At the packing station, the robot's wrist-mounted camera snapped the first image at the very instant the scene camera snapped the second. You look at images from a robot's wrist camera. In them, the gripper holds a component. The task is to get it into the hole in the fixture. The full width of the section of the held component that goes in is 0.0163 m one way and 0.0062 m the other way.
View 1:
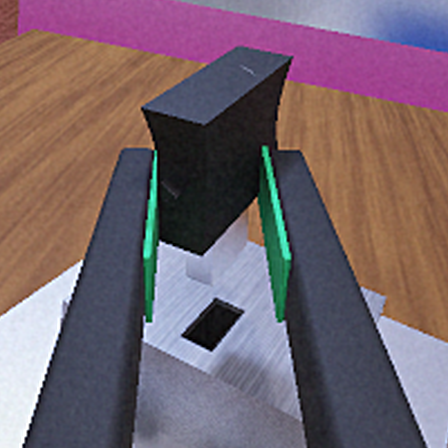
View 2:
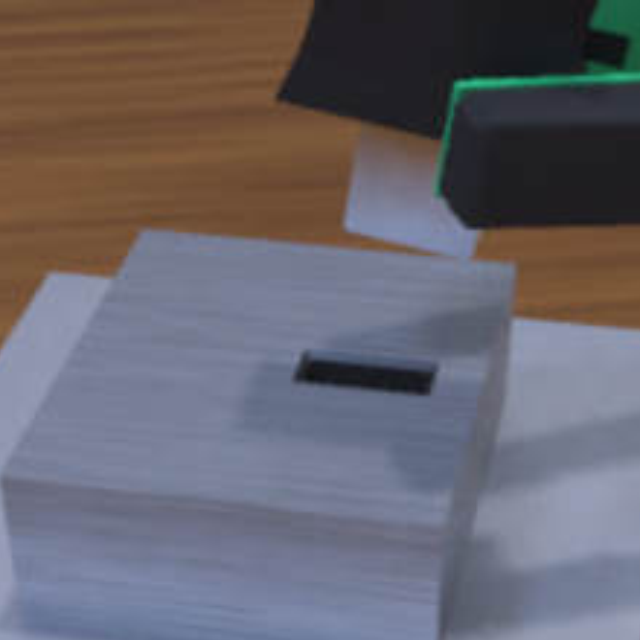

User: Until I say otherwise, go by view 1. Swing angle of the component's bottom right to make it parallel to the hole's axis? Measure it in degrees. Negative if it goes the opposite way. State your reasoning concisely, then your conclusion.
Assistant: Bottom at (217, 261)
30 mm back along its center line: (221, 139)
If it were straight, that would be at (242, 135)
The difference has a component of 19.1 px left
At about 5.1 px/mm, that's 19.1 / 5.1 = 3.7 mm
Its tail end leans asin(3.7 / 30) = 7° that way, so its bottom points right
=> -7
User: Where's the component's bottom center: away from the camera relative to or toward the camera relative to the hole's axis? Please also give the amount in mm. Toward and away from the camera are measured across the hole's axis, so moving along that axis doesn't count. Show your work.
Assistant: View 1: bottom at (217, 261), hole at (213, 323)
View 2: bottom at (412, 232), hole at (366, 372)
Let g be the gap along the axis, d the offset away from view 1's camera, and s the offset to the right in view 1
s ≈ -2.0 mm
In view 1 it looks 12.8 mm out along the axis: 0.79 g + 0.62 d + 0.01 s = 12.8
In view 2 it looks 5.4 mm across the axis (right is positive): -0.99 d - 0.16 s = 5.4
Solving: g = 20.3 mm, d = -5.1 mm
=> Toward, 5.1 mm
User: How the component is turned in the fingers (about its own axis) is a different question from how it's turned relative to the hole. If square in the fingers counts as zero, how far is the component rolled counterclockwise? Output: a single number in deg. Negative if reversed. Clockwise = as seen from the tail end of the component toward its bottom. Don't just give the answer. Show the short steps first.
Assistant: Across its bottom, its midline runs from (205, 257) to (229, 266)
Square in the fingers, that would run from (203, 261) to (230, 261)
So it's rolled about 30° clockwise
=> -30
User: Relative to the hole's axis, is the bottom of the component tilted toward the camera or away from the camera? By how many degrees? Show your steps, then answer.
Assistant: If it were straight, the component would be seen about 57° from end-on
It's seen about 51° from end-on
Its tail end leans 57 - 51 = 6° toward the camera, so its bottom points away from the camera
=> Away, 6°
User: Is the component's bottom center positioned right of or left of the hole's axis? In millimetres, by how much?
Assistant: Left, 2.0 mm
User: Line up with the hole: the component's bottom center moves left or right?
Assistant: Right
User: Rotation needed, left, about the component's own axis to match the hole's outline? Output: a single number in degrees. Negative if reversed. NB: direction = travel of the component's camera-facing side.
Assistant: -1
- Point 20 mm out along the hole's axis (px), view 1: (228, 252)
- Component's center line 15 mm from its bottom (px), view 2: (433, 119)
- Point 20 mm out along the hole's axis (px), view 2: (368, 229)
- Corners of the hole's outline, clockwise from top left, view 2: (310, 352), (432, 365), (424, 392), (299, 378)
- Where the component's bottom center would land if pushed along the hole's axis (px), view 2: (406, 377)
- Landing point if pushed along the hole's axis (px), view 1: (202, 335)
